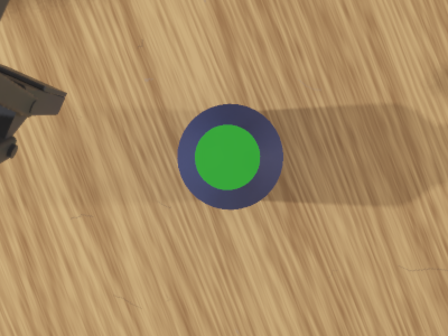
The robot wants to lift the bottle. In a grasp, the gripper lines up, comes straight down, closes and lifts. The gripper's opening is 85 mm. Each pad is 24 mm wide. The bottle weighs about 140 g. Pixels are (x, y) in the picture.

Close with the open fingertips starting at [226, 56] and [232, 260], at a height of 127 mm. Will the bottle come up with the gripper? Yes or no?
No
